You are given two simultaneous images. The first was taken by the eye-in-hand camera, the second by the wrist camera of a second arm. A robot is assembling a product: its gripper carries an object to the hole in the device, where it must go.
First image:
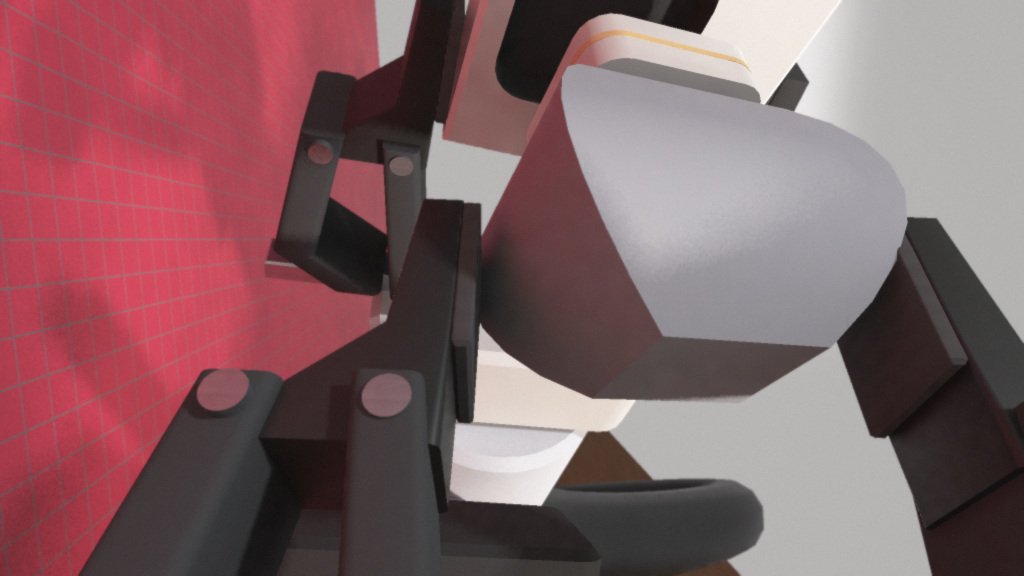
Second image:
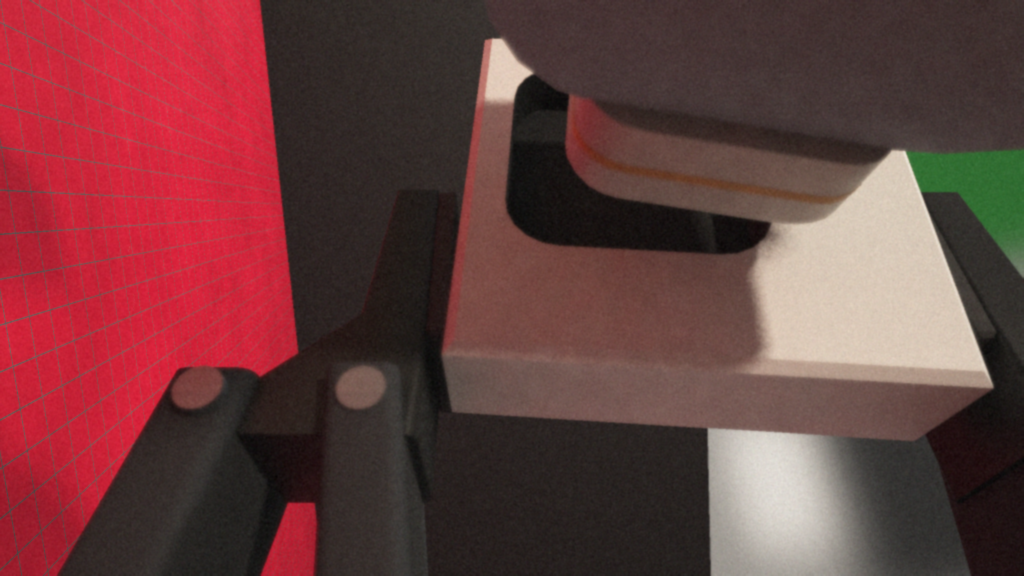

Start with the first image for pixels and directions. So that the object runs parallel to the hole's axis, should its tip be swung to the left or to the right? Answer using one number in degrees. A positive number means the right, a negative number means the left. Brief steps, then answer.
Tip at (628, 97)
30 mm back along its center line: (672, 253)
If it were straight, that would be at (656, 240)
The difference has a component of 13.5 px to the right
At about 7.74 px/mm, that's 13.5 / 7.74 = 1.7 mm
Its back end leans asin(1.7 / 30) = 3° that way, so its tip points to the left
=> 3

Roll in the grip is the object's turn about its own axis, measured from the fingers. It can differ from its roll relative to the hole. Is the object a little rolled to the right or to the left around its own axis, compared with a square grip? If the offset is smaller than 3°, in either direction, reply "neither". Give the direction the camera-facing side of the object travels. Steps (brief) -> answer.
Across its tip, its midline runs from (551, 81) to (698, 111)
Square in the fingers, that would run from (545, 101) to (709, 92)
So it's rolled about 18° to the right
=> Right

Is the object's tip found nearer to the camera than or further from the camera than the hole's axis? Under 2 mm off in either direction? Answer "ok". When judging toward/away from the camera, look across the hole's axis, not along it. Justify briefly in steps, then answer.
The first image: tip at (628, 97), hole at (602, 36)
The second image: tip at (696, 111), hole at (634, 150)
Let g be the gap along the axis, d the offset away from the first image's camera, and s the offset to the right in the first image
s ≈ 2.3 mm
In the first image it looks 9.8 mm out along the axis: 0.55 g + 0.84 d - 0.02 s = 9.8
In the second image it looks 5.2 mm out along the axis: 0.72 g - 0.49 d + 0.48 s = 5.2
Solving: g = 9.5 mm, d = 5.5 mm
=> Further

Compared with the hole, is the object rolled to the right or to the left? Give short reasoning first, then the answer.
Across its tip, its midline runs from (551, 81) to (698, 111)
Matched to the hole, that would run from (550, 84) to (700, 109)
So it's rolled about 2° to the right
=> Right

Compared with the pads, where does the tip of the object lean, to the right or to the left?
Left

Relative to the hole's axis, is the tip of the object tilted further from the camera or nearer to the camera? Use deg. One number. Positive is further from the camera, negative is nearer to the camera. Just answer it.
-7

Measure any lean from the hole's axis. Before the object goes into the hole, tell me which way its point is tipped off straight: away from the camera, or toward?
Toward

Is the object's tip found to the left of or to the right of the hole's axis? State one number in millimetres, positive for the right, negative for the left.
2.3

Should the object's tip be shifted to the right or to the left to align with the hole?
Left
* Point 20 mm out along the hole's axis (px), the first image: (616, 115)
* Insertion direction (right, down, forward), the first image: [-0.01, -0.80, 0.60]
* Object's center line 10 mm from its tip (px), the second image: (735, 34)
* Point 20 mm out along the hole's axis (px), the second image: (668, 0)
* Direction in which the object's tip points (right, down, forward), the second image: [-0.11, 0.48, 0.87]
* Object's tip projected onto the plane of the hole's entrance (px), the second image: (676, 172)
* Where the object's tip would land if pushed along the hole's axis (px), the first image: (621, 61)
